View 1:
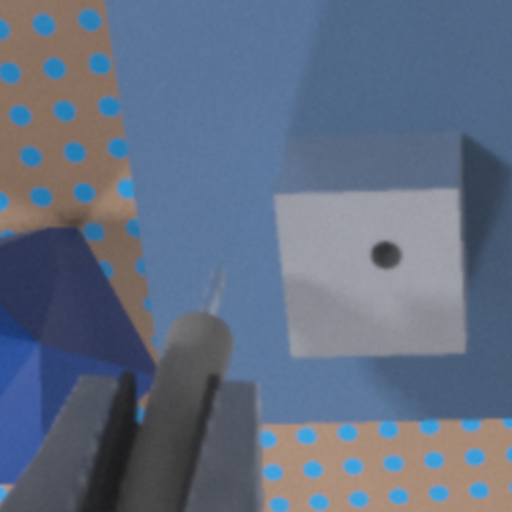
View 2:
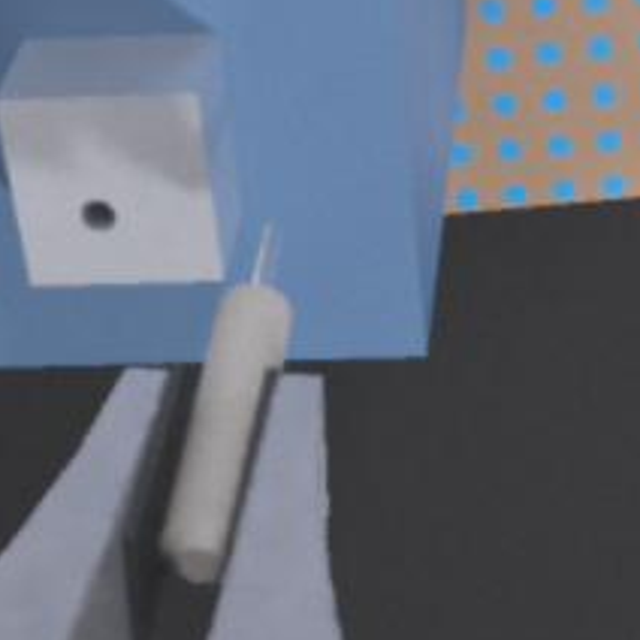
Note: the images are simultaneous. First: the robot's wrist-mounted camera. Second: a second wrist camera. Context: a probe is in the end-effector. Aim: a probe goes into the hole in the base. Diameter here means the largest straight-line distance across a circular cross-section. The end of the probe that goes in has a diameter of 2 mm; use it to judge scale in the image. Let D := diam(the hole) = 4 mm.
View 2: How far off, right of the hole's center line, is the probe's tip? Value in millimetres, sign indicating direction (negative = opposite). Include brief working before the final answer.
Tip at (276, 216), hole at (98, 215)
Gap along the axis ≈ 1.3 mm
Pushed straight in, it lands at (278, 211)
Its miss has a component of 170.0 px right
Scale that way ≈ 8.96 px/mm
Offset = 170.0 / 8.96 = 19.0 mm
Final answer: 19.0
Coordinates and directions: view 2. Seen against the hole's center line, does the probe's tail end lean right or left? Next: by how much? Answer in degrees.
right, 1 deg
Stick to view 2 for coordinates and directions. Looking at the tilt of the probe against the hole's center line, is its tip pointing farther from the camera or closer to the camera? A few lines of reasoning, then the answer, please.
If it were straight, the probe would be seen about 29° from end-on
It's seen about 32° from end-on
Its tail end leans 32 - 29 = 3° farther from the camera, so its tip points closer to the camera
Final answer: closer
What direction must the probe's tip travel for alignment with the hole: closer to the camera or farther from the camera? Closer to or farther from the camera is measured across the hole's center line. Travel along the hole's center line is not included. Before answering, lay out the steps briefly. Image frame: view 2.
View 2: tip at (276, 216), hole at (98, 215)
View 1: tip at (221, 264), hole at (386, 255)
Let g be the gap along the axis, d the offset away from view 2's camera, and s the offset to the right in view 2
s ≈ 19.0 mm
In view 2 it looks -7.4 mm out along the axis: 0.51 g + 0.86 d - 0.06 s = -7.4
In view 1 it looks 3.3 mm out along the axis: 0.49 g - 0.85 d - 0.22 s = 3.3
Solving: g = 1.3 mm, d = -8.1 mm
Final answer: farther
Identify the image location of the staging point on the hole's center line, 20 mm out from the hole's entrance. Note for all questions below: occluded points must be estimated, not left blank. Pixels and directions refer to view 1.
(377, 338)
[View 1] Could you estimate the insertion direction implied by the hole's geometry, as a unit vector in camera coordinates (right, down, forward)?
[0.05, -0.58, 0.81]
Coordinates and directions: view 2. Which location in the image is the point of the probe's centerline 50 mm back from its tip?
(215, 491)
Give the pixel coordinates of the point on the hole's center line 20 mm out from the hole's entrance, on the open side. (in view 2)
(63, 306)
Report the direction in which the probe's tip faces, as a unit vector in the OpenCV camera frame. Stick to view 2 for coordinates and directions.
[0.04, -0.62, 0.78]
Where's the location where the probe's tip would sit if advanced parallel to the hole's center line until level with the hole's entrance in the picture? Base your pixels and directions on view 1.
(222, 259)
